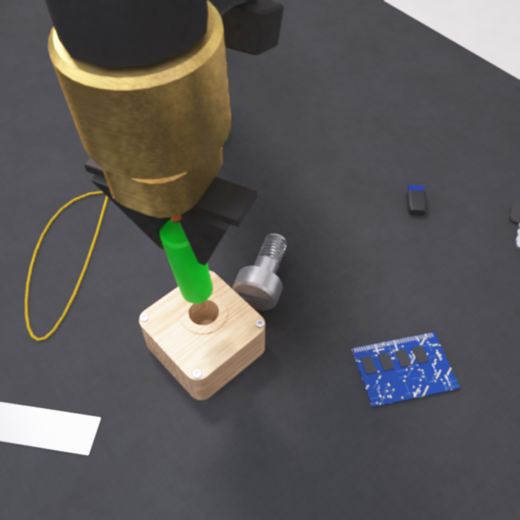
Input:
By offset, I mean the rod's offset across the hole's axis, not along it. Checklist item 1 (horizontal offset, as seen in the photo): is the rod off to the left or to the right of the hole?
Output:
Left
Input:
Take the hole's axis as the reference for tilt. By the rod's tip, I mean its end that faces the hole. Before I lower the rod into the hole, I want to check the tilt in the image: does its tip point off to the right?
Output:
Yes
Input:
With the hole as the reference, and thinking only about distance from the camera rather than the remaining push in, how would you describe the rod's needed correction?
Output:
Further from the camera
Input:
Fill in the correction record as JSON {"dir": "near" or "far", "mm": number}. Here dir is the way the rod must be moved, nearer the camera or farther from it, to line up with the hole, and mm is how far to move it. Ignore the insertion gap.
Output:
{"dir": "far", "mm": 9.1}
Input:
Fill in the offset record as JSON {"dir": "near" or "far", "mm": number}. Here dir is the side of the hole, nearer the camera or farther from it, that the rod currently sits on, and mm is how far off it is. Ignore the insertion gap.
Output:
{"dir": "near", "mm": 9.1}
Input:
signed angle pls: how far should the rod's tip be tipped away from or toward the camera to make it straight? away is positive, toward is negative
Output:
-5°
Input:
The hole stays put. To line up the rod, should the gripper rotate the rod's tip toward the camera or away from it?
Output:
Rotate the tip 5° toward the camera.
